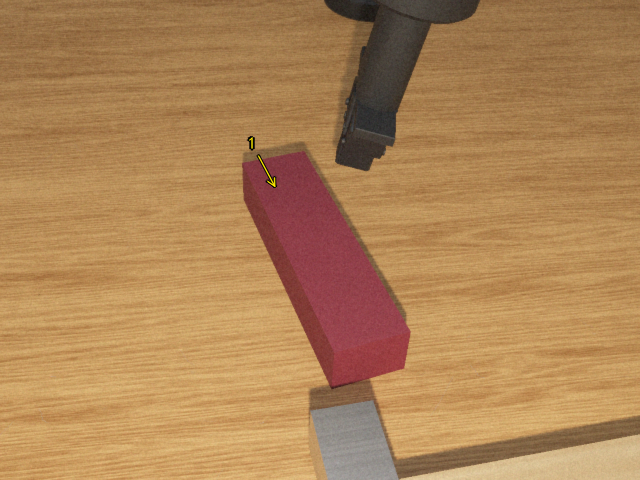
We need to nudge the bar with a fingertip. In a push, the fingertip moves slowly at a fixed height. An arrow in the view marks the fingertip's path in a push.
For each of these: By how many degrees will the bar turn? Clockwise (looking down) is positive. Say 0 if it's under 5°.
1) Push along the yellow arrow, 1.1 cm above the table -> 0
